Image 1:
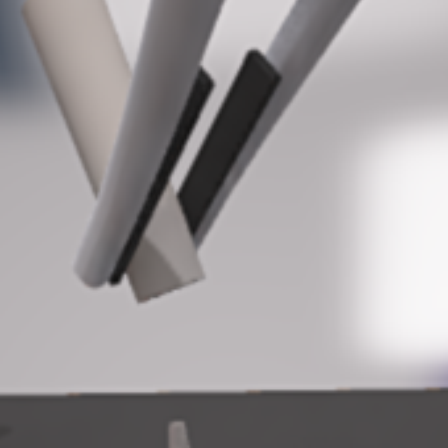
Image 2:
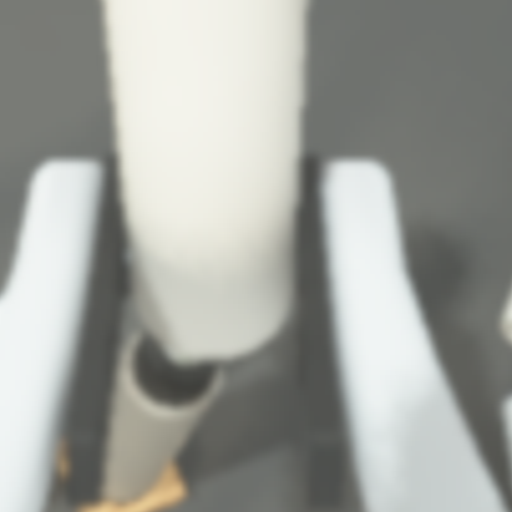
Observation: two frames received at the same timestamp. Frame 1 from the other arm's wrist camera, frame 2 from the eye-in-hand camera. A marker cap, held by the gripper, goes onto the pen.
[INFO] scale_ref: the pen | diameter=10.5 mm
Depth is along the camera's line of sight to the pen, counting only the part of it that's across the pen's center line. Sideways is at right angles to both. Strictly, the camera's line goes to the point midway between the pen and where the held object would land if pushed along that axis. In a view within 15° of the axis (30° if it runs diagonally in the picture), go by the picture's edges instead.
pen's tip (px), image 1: (176, 423)
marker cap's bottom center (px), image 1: (171, 291)
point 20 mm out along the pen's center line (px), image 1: (167, 329)
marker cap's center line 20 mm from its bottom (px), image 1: (131, 185)
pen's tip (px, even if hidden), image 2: (196, 321)
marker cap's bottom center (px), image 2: (212, 291)
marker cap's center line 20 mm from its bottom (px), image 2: (209, 167)
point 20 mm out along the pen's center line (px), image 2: (224, 269)
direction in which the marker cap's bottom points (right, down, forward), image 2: [0.00, 0.55, 0.83]
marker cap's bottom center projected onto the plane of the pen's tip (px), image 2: (176, 361)
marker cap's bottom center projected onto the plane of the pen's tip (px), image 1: (184, 428)
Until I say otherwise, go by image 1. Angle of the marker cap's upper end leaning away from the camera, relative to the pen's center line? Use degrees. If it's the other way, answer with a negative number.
4.2
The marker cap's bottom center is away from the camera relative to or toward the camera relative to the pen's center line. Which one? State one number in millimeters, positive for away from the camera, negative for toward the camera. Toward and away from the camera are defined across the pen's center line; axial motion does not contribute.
-5
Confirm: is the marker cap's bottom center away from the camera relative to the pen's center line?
no
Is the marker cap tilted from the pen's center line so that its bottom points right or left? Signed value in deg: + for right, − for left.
16.3
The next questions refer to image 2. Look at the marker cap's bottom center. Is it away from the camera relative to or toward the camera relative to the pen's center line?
toward
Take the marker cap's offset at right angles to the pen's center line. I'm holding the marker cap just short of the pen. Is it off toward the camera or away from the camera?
It's off toward the camera.
